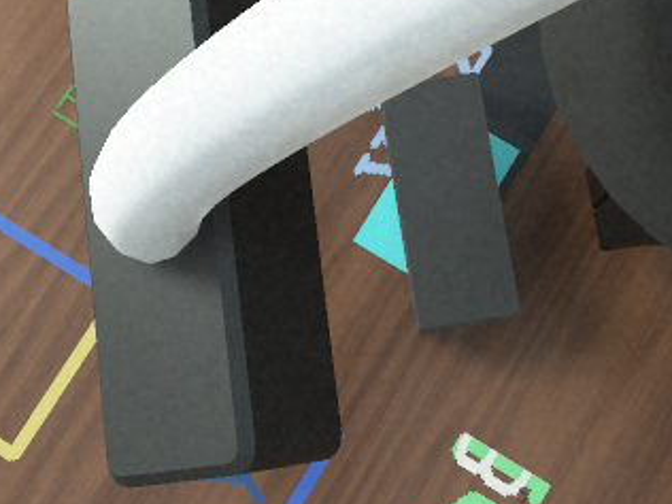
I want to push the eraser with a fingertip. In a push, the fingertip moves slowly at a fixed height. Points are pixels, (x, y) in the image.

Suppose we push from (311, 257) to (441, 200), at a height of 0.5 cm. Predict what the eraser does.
It slides along with almost no turn.
